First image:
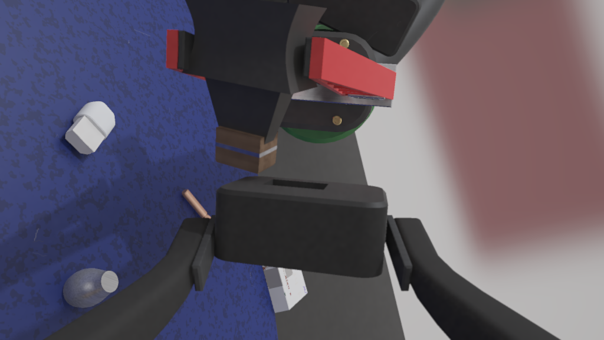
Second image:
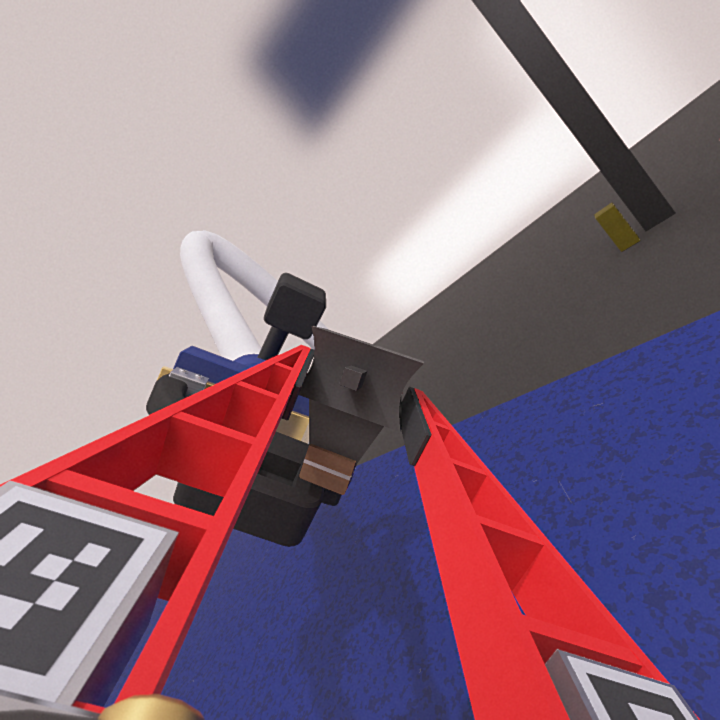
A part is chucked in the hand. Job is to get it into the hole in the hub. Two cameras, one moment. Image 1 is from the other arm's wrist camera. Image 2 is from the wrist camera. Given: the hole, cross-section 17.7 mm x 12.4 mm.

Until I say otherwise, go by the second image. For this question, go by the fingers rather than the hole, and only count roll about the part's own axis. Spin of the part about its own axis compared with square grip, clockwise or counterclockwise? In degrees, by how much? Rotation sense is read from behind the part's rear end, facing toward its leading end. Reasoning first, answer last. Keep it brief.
Across its leading end, its midline runs from [304, 472] to [346, 489]
Square in the fingers, that would run from [303, 474] to [346, 486]
So it's rolled about 15° clockwise
So: Clockwise, 15°

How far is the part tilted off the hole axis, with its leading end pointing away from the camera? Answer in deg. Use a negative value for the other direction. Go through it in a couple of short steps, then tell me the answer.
If it were straight, the part would be seen about 53° from end-on
It's seen about 66° from end-on
Its rear end leans 66 - 53 = 13° away from the camera, so its leading end points towards the camera
So: -13

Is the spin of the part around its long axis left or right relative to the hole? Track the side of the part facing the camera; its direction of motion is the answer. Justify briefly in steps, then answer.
Across its leading end, its midline runs from [304, 472] to [346, 489]
Matched to the hole, that would run from [303, 474] to [346, 486]
So it's rolled about 14° left
So: Left

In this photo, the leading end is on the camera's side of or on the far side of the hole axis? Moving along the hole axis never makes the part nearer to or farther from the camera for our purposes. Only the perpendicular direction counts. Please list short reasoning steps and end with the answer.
The second image: leading end at [325, 480], hole at [273, 466]
The first image: leading end at [245, 163], hole at [296, 184]
Let g be the gap along the axis, d the offset away from the second image's camera, and s the offset to the right in the second image
s ≈ 17.6 mm
In the second image it looks 1.6 mm out along the axis: 0.78 g + 0.62 d - 0.05 s = 1.6
In the first image it looks 5.5 mm out along the axis: 0.99 g - 0.14 d + 0.04 s = 5.5
Solving: g = 4.6 mm, d = -1.8 mm
So: Camera's side

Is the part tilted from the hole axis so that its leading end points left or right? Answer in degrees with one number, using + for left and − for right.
-7

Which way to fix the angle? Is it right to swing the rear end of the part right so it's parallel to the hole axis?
Yes

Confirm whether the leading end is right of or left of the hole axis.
Right

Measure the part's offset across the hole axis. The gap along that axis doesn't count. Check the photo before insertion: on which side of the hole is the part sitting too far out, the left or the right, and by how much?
The right, 17.6 mm

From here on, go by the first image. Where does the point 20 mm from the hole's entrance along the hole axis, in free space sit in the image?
[300, 116]

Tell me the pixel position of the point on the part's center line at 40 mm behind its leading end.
[252, 28]

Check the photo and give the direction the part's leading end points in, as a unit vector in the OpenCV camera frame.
[-0.10, 0.92, 0.37]

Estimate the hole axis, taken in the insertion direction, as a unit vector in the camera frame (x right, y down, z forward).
[-0.06, 0.99, 0.11]

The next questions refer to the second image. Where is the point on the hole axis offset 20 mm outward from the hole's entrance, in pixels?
[294, 418]

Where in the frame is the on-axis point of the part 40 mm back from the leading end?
[363, 365]

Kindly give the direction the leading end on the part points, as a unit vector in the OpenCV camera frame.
[-0.31, 0.95, 0.09]

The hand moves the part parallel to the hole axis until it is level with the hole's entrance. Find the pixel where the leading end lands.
[320, 491]

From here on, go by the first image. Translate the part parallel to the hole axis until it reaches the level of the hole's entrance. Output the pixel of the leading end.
[244, 177]
